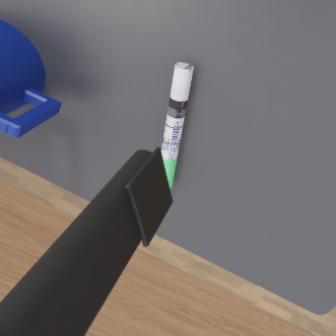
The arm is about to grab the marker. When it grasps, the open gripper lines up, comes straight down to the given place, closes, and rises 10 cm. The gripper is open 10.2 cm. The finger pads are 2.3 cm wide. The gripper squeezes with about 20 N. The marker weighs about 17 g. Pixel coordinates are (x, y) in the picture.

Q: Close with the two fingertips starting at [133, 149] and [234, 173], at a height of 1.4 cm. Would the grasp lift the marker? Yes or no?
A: No
